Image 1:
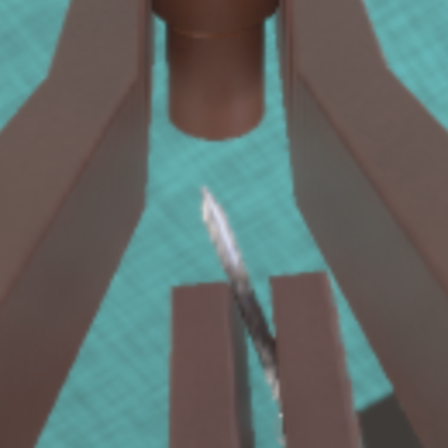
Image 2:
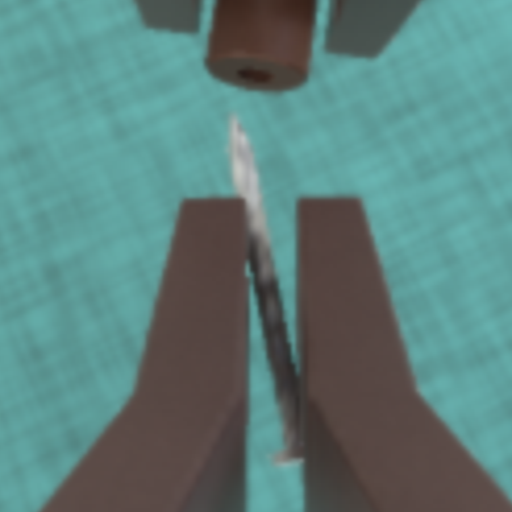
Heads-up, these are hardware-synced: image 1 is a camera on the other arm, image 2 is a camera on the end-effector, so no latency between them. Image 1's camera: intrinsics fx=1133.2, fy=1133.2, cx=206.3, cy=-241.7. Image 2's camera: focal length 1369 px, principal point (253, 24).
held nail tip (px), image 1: (202, 186)
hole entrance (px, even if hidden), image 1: (216, 115)
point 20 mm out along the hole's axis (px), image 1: (218, 270)
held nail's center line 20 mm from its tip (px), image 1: (261, 336)
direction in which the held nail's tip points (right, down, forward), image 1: [-0.33, -0.92, -0.21]
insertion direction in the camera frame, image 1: [-0.01, -0.97, -0.25]
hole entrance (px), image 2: (255, 75)
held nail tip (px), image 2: (233, 114)
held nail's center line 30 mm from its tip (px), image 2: (293, 428)
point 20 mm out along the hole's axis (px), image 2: (227, 268)
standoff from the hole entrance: 5.8 mm
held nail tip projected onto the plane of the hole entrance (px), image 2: (241, 58)
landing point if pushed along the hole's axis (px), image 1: (201, 138)

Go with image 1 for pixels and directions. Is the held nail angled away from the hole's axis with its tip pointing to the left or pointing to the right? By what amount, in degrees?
left, 18 degrees

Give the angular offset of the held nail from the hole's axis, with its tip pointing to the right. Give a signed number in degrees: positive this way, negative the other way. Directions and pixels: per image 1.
-18

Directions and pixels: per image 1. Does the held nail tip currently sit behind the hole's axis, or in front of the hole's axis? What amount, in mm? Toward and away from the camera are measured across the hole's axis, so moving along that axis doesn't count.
in front, 4.4 mm

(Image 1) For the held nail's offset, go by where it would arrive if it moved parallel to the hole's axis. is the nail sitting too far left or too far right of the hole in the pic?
too far left
